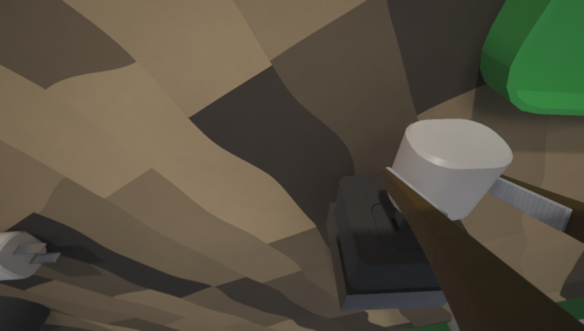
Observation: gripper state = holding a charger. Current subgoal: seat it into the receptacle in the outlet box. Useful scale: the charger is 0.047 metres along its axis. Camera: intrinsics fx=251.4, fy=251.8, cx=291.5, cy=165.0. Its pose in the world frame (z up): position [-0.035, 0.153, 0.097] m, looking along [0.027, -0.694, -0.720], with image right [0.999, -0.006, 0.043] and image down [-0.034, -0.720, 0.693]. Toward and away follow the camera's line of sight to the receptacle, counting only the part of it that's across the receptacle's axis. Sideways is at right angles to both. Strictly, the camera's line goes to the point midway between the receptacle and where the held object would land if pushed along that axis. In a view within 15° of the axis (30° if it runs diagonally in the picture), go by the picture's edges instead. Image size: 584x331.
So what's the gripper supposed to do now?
It's lined up and straight, so slide it straight in.
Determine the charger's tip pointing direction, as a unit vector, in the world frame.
[0.00, -1.00, 0.00]
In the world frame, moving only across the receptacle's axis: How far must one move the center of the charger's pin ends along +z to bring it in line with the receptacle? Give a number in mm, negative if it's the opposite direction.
-0.1
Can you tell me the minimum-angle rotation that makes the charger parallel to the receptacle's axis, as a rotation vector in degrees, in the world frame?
[0, 0, 0]
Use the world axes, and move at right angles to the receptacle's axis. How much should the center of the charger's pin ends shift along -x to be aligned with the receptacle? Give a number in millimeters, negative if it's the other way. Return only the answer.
0.2
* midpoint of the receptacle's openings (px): (409, 223)
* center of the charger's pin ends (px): (411, 220)
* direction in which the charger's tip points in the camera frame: [0.01, 0.72, 0.69]
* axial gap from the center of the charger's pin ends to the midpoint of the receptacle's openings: 2.9 mm
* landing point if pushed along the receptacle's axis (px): (409, 224)
